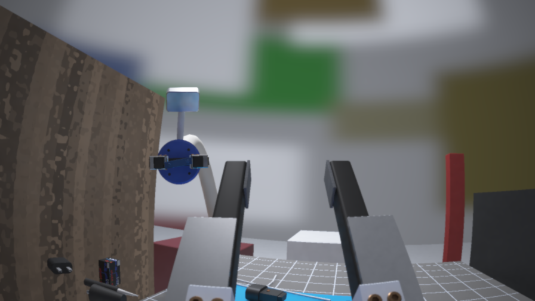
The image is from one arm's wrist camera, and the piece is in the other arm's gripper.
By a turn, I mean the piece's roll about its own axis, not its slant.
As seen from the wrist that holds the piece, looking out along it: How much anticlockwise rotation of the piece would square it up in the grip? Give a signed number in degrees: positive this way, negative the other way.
9

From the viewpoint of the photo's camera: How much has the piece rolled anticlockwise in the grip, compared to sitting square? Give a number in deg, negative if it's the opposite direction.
9

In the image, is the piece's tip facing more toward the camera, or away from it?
toward

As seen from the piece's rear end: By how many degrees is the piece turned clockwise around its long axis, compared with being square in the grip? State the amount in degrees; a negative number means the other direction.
9
